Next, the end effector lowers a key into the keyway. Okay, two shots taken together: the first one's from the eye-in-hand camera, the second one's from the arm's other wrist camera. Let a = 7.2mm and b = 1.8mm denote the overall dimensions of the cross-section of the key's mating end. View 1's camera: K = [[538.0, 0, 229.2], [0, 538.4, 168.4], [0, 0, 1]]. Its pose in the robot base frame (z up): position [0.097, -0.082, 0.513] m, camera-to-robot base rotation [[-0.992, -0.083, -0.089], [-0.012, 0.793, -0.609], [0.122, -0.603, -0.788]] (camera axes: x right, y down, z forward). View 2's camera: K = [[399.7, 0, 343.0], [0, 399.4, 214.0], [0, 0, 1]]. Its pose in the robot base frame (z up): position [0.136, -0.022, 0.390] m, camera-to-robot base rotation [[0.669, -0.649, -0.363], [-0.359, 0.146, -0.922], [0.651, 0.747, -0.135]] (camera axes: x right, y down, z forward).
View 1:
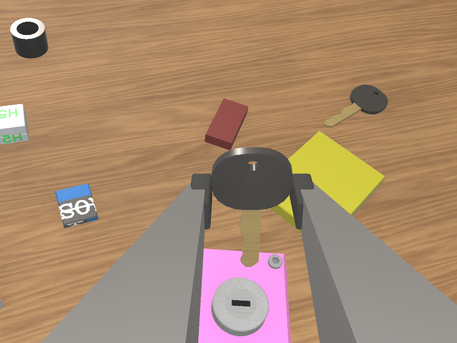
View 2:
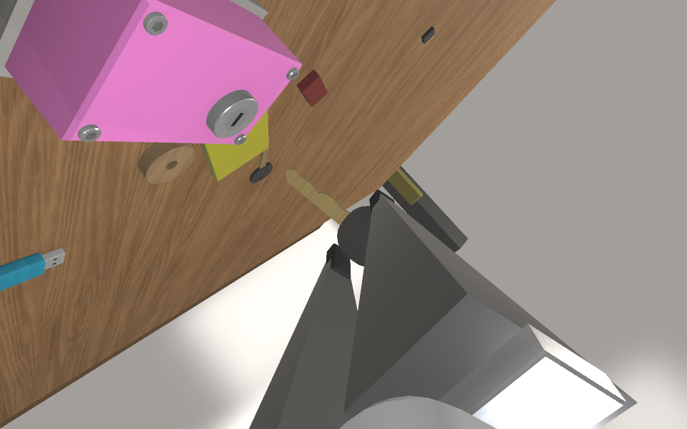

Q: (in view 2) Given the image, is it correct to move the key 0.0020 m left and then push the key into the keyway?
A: Not yet. Tilt the key's back end 10° left and 4° to the near side, pivoting on its tip. Then make that move, and slide it straight in.
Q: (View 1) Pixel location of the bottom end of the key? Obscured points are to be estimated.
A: (248, 264)
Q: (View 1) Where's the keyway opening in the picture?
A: (240, 303)
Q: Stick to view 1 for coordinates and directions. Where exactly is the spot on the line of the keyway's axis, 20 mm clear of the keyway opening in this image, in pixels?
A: (248, 282)
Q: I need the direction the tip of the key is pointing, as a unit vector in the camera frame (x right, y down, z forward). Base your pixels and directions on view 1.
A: [0.00, 0.71, 0.70]
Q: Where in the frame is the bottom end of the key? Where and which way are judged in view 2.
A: (287, 170)
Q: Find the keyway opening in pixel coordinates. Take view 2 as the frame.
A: (237, 119)
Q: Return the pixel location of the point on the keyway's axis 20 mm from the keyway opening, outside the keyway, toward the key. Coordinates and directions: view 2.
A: (265, 152)
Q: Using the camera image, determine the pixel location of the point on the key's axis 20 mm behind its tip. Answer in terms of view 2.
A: (323, 200)
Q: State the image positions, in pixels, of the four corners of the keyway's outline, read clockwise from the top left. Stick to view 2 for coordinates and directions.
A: (240, 112), (244, 113), (233, 126), (230, 126)
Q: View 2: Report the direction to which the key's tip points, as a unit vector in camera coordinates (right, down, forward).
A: [-0.77, -0.63, 0.05]
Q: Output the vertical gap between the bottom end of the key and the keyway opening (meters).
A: 0.0326 m
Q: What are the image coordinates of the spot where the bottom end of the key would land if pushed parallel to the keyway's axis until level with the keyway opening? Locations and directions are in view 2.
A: (240, 116)
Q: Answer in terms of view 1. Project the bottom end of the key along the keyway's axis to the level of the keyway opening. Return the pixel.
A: (236, 301)
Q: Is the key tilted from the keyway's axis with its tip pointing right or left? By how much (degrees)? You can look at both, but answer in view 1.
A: right, 9°
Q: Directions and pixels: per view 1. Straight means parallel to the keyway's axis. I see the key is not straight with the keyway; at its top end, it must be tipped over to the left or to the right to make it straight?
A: It must be tipped to the right.
